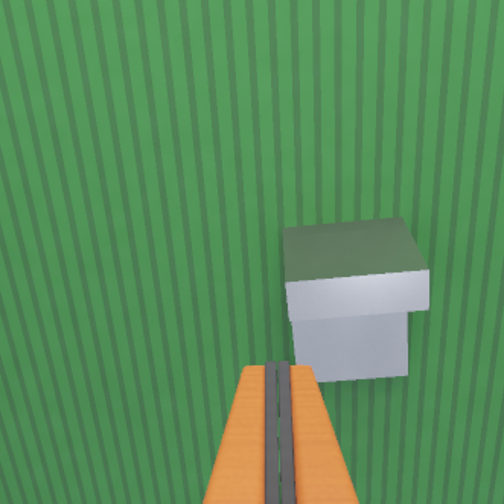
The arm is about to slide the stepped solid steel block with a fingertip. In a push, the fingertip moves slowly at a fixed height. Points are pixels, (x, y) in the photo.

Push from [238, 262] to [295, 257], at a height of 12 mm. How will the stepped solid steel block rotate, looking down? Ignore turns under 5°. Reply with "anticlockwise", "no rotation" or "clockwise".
clockwise
